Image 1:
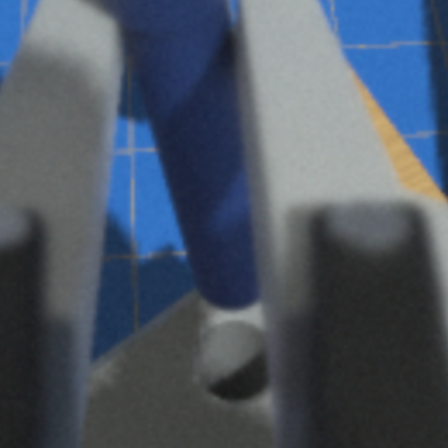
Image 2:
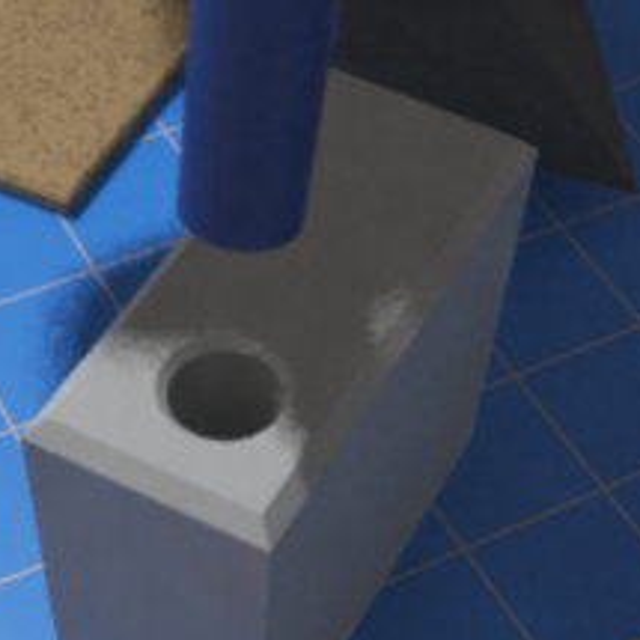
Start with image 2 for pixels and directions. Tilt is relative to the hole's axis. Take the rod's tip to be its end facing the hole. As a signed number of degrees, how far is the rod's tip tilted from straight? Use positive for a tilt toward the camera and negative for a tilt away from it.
+7°

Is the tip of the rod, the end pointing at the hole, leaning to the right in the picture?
No

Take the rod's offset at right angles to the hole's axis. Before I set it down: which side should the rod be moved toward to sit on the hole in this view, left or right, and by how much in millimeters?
Left, 1.0 millimeters
